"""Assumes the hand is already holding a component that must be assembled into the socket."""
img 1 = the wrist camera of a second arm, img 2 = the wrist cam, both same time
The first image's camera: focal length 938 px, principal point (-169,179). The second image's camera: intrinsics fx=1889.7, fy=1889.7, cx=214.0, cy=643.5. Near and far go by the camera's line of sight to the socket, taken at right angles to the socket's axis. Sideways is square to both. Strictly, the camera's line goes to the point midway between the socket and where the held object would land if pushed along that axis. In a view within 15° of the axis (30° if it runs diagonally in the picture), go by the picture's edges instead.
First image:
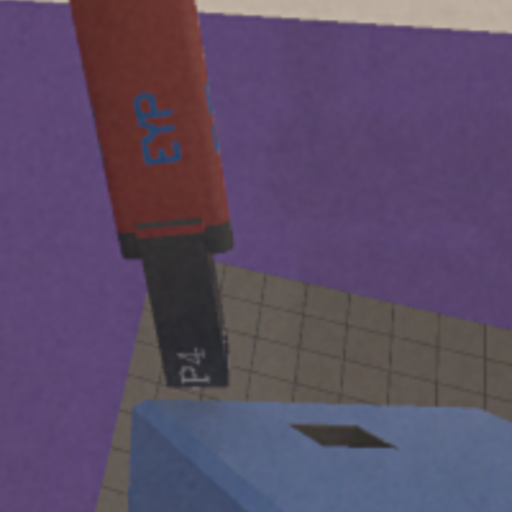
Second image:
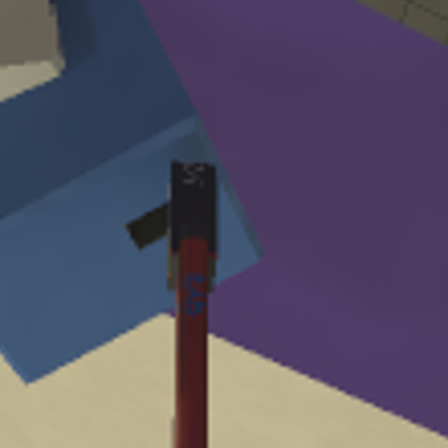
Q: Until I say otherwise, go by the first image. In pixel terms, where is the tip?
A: (199,370)
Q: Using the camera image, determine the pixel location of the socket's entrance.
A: (340,435)
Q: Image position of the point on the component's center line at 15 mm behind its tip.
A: (167,198)
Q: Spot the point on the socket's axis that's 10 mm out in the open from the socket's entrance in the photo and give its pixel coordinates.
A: (348,296)
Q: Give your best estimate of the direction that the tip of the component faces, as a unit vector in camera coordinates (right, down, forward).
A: [0.29, 0.90, 0.34]
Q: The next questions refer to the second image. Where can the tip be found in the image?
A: (192,180)
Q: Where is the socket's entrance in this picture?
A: (153,226)
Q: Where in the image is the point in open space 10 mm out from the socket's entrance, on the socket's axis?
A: (190,299)
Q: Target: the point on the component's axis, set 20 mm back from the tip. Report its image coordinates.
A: (191,318)
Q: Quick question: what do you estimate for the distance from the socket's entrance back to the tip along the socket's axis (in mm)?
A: 3.0
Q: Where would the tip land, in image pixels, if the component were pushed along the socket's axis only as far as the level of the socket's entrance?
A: (181,158)
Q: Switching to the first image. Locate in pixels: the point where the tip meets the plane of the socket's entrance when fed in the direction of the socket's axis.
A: (197,408)
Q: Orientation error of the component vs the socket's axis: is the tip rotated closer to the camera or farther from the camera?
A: farther
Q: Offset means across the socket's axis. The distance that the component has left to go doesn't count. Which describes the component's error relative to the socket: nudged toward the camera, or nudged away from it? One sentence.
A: It's nudged away from the camera.
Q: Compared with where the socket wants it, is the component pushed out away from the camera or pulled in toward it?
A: Pushed out
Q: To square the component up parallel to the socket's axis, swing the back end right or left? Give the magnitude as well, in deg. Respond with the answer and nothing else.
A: 9 degrees right
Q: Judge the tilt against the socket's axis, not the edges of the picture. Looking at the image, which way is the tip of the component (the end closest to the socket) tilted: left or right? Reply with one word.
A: right
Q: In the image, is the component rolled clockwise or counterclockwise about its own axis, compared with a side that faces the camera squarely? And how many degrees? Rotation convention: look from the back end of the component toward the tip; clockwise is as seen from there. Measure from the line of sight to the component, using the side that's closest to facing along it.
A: 8 degrees clockwise
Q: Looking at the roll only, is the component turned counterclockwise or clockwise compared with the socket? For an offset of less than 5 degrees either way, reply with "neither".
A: clockwise
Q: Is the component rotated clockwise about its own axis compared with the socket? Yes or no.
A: yes
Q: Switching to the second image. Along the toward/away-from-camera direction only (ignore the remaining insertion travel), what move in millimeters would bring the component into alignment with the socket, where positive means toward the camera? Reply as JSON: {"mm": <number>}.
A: {"mm": -8.1}
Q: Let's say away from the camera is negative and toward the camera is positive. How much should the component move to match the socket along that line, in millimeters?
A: -8.1 mm
